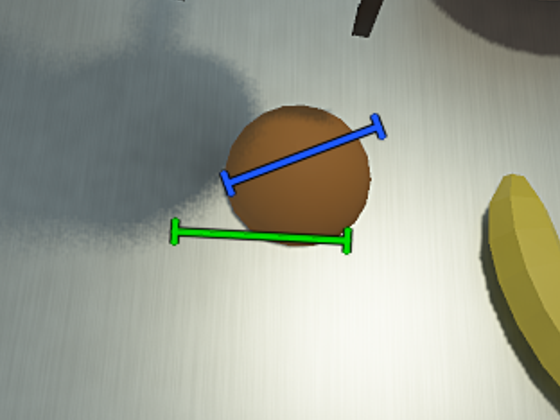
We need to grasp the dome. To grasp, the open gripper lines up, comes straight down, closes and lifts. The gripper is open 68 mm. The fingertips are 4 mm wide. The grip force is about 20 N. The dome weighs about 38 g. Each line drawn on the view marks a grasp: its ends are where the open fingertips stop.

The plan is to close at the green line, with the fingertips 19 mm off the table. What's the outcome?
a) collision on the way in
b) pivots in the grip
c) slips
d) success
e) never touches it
e
